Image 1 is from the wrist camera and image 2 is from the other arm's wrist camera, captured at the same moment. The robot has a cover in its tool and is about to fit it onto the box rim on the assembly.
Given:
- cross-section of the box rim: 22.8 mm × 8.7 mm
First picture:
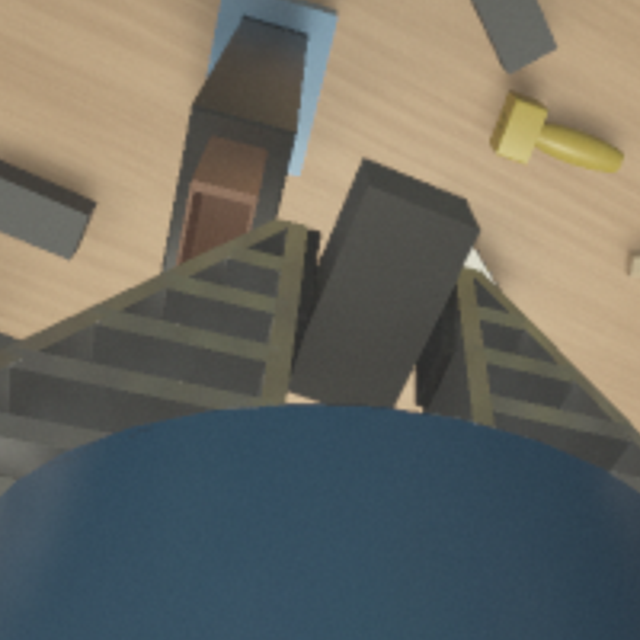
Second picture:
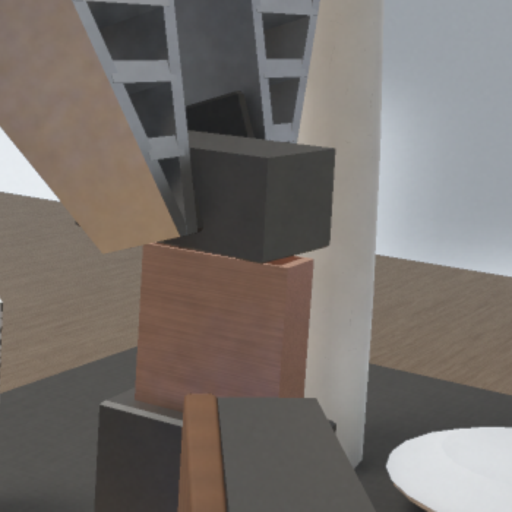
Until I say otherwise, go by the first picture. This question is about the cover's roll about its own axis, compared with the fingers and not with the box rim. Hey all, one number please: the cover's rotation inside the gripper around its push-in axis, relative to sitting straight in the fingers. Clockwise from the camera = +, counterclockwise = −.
7°
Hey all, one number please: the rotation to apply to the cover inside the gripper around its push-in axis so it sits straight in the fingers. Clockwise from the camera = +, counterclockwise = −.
-7°
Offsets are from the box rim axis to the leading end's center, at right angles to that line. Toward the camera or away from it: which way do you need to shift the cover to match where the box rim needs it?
Away
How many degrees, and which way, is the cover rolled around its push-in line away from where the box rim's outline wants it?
8° clockwise.
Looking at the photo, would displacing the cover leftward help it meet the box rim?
Yes
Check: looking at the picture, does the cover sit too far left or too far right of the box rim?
Too far right
